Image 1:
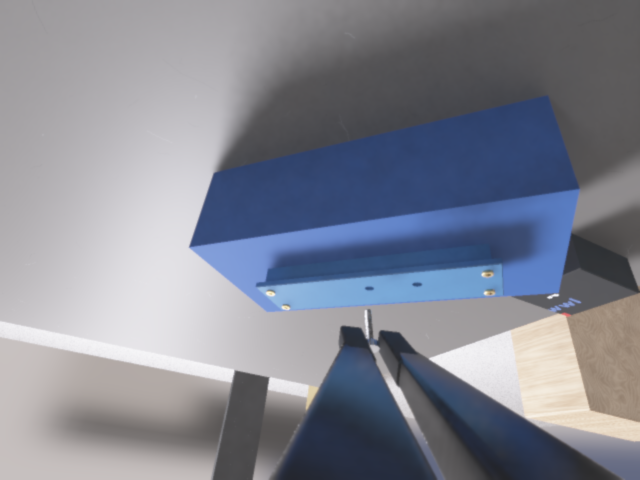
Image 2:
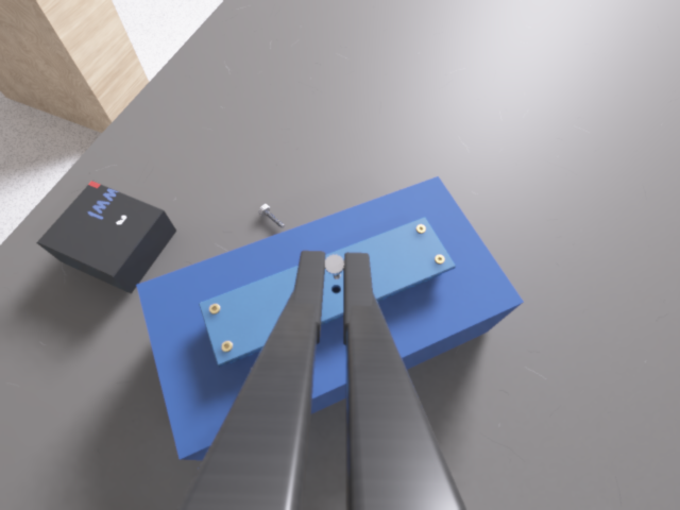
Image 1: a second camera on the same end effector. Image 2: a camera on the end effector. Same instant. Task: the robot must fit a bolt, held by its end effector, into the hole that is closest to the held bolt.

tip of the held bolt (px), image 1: (368,310)
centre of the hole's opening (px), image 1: (369,288)
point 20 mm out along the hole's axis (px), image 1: (367,331)
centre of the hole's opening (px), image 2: (336,289)
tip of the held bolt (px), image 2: (336,276)
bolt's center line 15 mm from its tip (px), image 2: (334,266)
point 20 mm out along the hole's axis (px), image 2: (337,269)
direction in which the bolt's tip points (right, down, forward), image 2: [0.05, 0.29, 0.95]
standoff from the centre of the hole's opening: 10.0 mm
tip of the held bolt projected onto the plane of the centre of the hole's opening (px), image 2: (336,285)
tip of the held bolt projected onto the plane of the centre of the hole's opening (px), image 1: (368,289)
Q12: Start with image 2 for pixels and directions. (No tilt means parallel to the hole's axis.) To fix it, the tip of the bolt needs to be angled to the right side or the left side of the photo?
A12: It needs to be angled to the left side.
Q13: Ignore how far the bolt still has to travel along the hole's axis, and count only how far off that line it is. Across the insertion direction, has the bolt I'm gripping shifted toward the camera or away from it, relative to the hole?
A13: It has shifted away from the camera.
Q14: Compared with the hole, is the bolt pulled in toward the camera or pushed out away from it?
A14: Pushed out
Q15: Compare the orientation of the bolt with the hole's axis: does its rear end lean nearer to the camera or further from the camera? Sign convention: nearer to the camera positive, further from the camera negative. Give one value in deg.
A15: 10
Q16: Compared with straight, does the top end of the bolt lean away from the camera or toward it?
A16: toward
